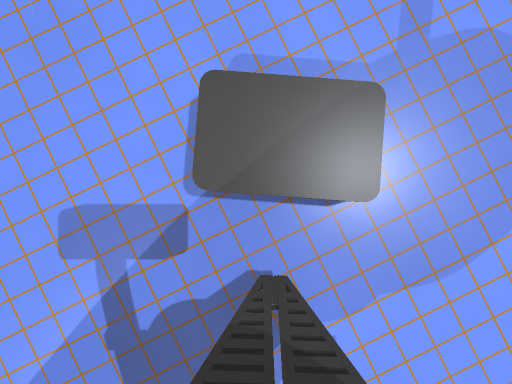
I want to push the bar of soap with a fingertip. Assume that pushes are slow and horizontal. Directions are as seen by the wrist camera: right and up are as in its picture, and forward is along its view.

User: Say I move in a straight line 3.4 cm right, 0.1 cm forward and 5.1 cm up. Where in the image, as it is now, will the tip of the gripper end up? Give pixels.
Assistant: (344, 172)

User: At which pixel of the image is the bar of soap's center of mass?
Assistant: (286, 141)

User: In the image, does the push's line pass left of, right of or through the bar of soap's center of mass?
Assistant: Right of it

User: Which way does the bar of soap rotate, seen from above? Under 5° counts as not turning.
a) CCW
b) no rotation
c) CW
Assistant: a

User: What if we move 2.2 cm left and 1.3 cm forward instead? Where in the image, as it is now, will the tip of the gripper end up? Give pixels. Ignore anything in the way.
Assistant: (230, 269)
